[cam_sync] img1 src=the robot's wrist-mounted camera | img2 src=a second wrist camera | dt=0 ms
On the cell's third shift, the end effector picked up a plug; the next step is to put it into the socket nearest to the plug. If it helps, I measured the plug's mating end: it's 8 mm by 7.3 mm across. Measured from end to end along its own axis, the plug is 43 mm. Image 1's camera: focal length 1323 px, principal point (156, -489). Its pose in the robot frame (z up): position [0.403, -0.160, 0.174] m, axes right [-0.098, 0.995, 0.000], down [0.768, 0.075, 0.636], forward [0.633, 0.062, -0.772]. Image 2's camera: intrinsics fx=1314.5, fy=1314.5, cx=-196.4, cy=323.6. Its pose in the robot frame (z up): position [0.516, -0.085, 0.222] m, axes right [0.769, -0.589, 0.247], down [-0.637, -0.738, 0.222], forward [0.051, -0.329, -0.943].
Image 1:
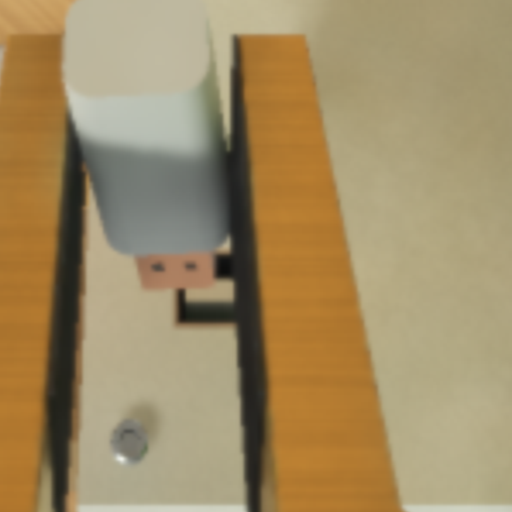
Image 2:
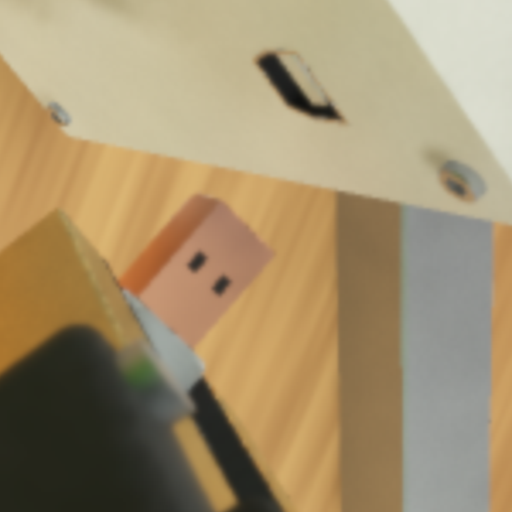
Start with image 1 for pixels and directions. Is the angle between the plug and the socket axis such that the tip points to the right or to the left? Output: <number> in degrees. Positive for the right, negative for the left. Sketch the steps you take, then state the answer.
Tip at (178, 254)
30 mm back along its center line: (151, 116)
If it were straight, that would be at (182, 126)
The difference has a component of 31.6 px to the left
At about 10.28 px/mm, that's 31.6 / 10.28 = 3.1 mm
Its back end leans asin(3.1 / 30) = 6° that way, so its tip points to the right
Answer: +6
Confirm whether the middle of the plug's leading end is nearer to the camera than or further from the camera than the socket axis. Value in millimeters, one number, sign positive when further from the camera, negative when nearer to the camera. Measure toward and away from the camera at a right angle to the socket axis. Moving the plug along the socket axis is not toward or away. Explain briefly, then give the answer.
Image 1: tip at (178, 254), socket at (212, 287)
Image 2: tip at (229, 219), socket at (295, 85)
Let g be the gap along the axis, d the offset away from image 1's camera, and s the offset to the right in image 1
s ≈ -4.0 mm
In image 1 it looks 2.8 mm out along the axis: 0.35 g + 0.94 d + 0.03 s = 2.8
In image 2 it looks 12.6 mm out along the axis: 0.92 g + 0.32 d - 0.2 s = 12.6
Solving: g = 13.5 mm, d = -1.9 mm
Answer: -1.9
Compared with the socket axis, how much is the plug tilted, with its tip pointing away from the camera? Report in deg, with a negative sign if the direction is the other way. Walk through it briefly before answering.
Tip at (178, 254)
30 mm back along its center line: (151, 116)
If it were straight, that would be at (182, 126)
The difference has a component of 8.7 px further from the camera
At about 10.19 px/mm, that's 8.7 / 10.19 = 0.9 mm
Its back end leans asin(0.9 / 30) = 2° that way, so its tip points nearer to the camera
Answer: -2
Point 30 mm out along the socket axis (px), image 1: (220, 173)
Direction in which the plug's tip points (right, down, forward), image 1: [0.10, 0.79, 0.60]
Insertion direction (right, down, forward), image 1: [0.00, 0.77, 0.64]
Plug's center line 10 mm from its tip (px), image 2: (159, 300)
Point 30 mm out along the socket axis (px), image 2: (72, 310)
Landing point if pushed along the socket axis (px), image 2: (329, 118)
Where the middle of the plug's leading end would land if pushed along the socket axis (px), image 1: (177, 302)
